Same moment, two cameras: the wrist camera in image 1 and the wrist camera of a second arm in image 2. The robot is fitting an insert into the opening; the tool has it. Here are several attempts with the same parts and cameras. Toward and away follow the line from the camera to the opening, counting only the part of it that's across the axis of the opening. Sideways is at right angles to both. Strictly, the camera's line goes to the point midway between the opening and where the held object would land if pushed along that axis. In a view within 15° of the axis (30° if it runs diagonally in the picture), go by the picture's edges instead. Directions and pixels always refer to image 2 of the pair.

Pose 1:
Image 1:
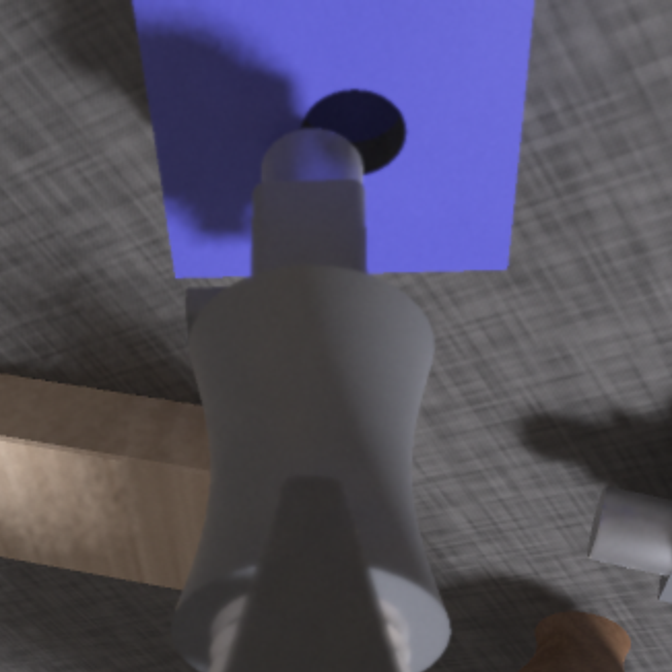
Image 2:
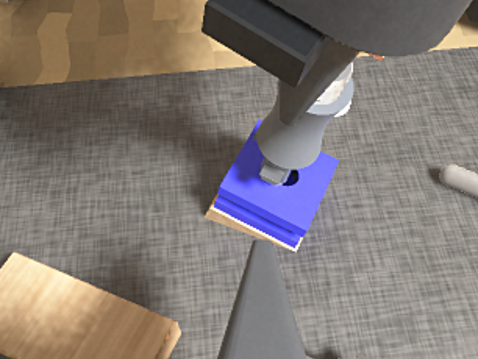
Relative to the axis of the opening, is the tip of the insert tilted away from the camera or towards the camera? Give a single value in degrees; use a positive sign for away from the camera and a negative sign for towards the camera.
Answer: 3.1

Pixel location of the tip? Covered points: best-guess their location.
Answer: (273, 175)

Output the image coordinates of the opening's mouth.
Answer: (286, 174)

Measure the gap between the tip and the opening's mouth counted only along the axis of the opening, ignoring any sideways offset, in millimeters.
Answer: 0.4 mm

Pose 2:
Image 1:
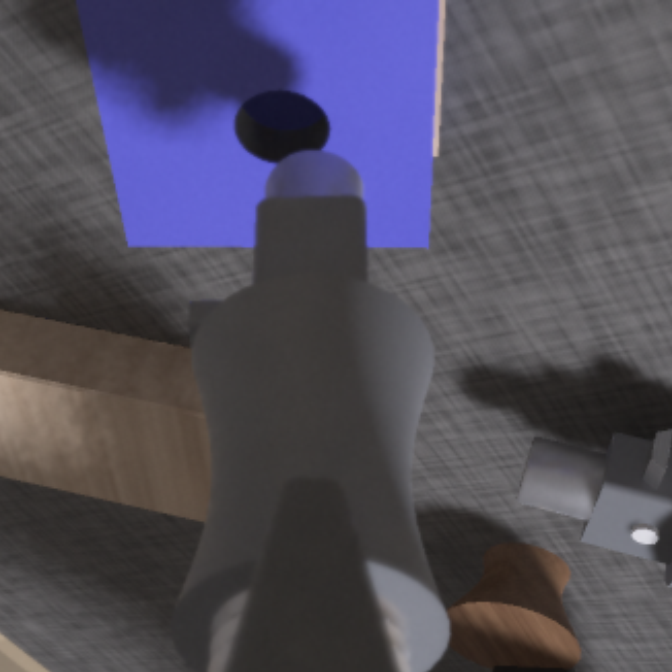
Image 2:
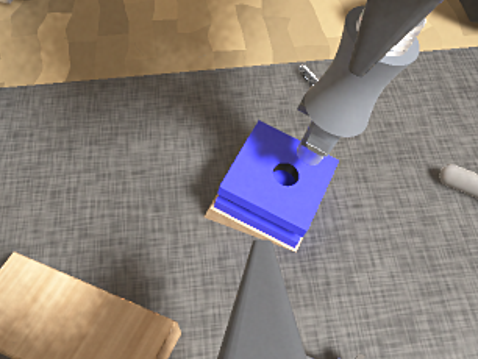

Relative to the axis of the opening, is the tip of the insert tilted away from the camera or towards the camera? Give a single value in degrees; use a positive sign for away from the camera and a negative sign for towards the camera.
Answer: -4.6

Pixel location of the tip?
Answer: (308, 154)

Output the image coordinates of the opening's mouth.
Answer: (286, 174)

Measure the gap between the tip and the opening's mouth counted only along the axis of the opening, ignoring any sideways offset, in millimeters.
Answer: 13.9 mm
